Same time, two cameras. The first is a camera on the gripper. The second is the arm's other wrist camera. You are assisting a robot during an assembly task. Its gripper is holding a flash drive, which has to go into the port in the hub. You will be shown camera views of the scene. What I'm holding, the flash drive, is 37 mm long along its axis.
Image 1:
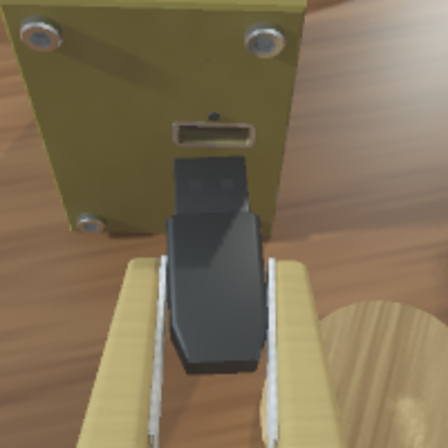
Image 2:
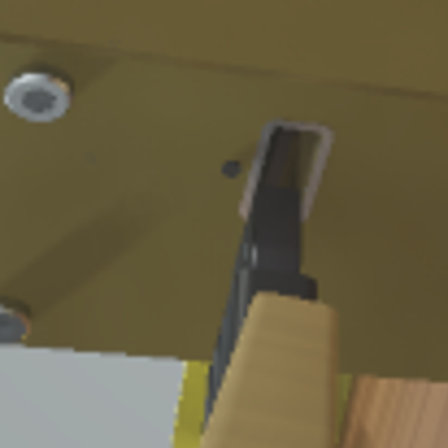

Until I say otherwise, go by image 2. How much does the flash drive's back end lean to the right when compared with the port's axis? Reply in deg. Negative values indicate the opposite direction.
-1
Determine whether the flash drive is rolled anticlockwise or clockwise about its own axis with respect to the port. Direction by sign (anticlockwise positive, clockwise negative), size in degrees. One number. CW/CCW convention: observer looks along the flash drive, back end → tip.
0
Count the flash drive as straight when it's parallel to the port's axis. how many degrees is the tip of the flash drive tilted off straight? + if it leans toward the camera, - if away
-5°
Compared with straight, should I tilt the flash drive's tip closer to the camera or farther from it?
Closer to the camera.
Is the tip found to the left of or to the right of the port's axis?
Left
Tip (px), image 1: (209, 164)
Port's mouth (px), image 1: (213, 135)
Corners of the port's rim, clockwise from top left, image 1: (177, 125), (250, 127), (249, 144), (178, 142)
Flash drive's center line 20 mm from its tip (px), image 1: (215, 267)
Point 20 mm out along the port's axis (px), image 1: (210, 235)
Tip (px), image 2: (267, 231)
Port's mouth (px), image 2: (285, 173)
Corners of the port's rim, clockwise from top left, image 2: (273, 125), (325, 132), (297, 219), (247, 213)
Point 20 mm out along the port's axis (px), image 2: (283, 339)
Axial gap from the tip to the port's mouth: 7.2 mm
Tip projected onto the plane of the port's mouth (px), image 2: (268, 176)
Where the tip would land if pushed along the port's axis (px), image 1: (210, 129)
